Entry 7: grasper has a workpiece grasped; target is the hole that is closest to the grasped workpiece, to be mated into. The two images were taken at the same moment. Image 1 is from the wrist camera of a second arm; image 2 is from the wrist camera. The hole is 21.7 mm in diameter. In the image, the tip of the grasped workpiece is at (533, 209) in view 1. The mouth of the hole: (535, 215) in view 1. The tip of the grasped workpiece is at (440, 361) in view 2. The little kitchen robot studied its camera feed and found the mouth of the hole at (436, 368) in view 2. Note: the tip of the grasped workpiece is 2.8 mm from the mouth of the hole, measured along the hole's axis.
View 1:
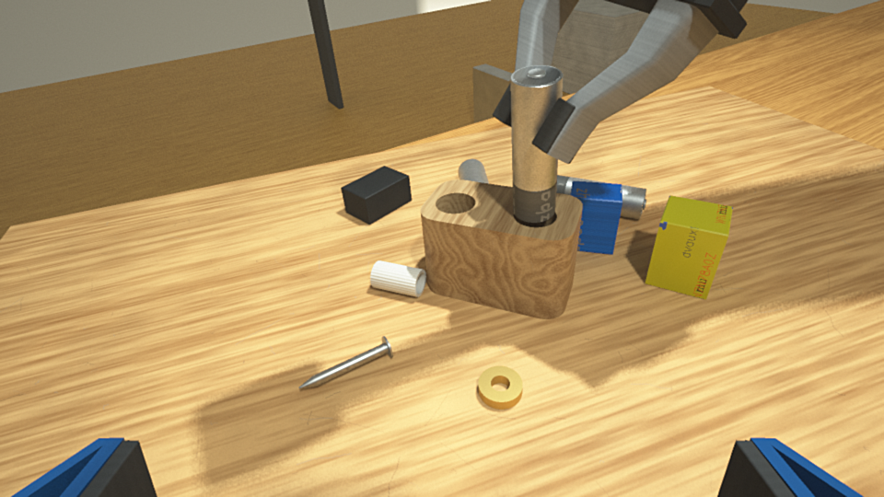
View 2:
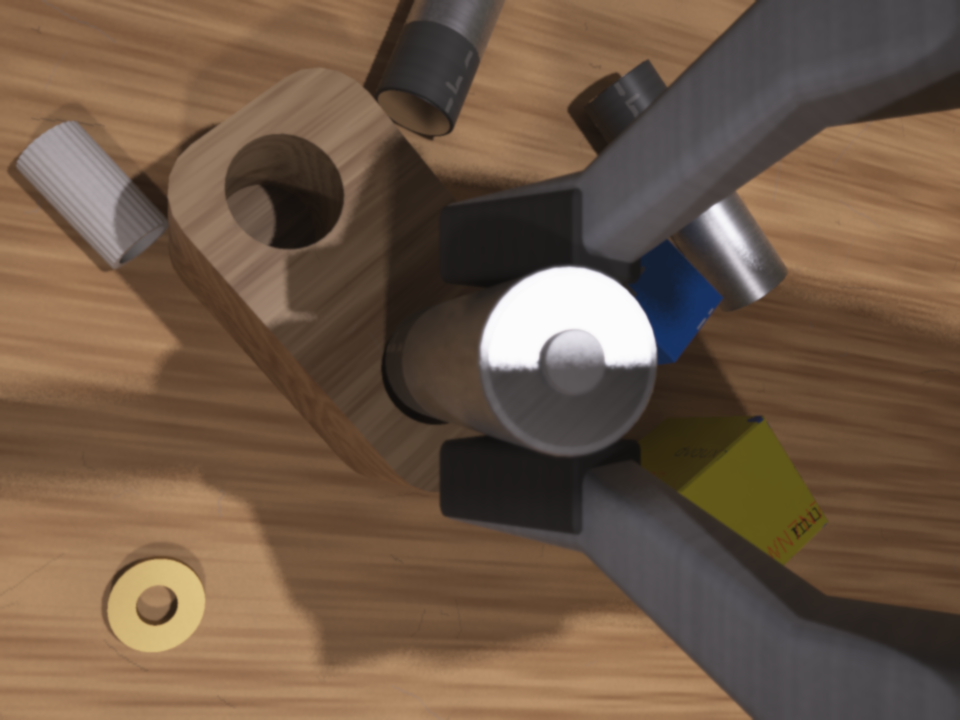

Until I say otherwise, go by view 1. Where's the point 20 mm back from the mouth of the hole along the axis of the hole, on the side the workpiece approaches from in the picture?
(537, 180)
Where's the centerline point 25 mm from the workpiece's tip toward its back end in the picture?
(534, 168)
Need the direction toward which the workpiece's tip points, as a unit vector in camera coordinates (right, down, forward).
[0.12, 0.74, 0.67]
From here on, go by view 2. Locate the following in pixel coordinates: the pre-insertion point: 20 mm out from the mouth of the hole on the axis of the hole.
(470, 360)
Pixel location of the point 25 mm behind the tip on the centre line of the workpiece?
(472, 361)
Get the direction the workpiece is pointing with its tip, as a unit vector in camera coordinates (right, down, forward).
[-0.25, 0.00, 0.97]
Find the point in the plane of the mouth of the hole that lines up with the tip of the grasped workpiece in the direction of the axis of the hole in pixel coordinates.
(435, 362)
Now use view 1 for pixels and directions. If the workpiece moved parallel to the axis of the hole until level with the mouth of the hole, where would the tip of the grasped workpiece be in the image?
(533, 214)
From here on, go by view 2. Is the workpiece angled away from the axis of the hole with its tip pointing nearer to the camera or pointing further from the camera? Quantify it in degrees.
6° further
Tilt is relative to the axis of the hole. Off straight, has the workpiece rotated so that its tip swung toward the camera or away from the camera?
Away from the camera
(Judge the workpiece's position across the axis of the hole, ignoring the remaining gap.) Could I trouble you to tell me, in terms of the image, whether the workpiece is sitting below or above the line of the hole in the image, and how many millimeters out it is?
Above, 1.2 mm
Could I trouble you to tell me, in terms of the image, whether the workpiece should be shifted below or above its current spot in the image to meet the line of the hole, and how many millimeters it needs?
Below, 1.2 mm
